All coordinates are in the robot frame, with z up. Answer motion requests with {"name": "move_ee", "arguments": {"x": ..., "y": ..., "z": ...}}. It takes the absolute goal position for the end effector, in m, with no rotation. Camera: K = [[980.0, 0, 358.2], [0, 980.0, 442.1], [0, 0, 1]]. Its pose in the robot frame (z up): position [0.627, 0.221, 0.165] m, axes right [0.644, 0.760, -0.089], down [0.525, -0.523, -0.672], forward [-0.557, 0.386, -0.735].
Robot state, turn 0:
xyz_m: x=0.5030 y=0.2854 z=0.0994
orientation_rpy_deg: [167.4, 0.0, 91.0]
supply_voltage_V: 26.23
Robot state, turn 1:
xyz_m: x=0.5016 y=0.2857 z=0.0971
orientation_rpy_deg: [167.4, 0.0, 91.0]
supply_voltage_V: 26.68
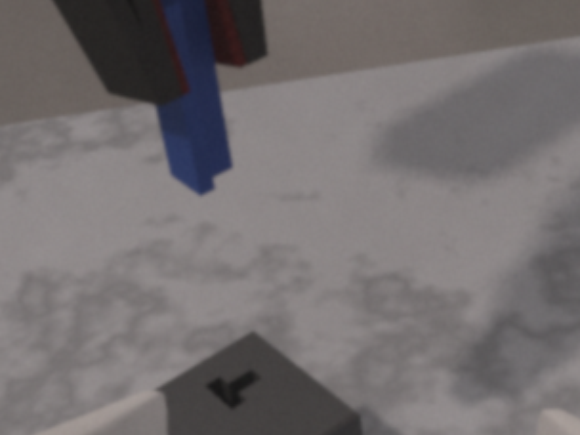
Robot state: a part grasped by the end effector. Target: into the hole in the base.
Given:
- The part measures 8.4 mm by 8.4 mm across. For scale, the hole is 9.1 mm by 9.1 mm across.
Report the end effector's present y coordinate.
0.2857

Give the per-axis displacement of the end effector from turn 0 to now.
x=-0.0014 y=0.0003 z=-0.0023

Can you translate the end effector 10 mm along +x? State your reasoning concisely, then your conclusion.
Now at x=0.5016 y=0.2857 z=0.0971
Move by x=0.0100 y=0.0000 z=0.0000
x: 0.5016 + 0.0100 = 0.5116
y: 0.2857 + 0.0000 = 0.2857
z: 0.0971 + 0.0000 = 0.0971
Final answer: {"name": "move_ee", "arguments": {"x": 0.5116, "y": 0.2857, "z": 0.0971}}

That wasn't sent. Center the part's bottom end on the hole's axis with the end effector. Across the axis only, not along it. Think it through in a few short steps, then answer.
Now at x=0.5016 y=0.2857 z=0.0971
Move by x=0.0013 y=-0.0044 z=0.0000
x: 0.5016 + 0.0013 = 0.5029
y: 0.2857 - 0.0044 = 0.2813
z: 0.0971 + 0.0000 = 0.0971
Final answer: {"name": "move_ee", "arguments": {"x": 0.5029, "y": 0.2813, "z": 0.0971}}
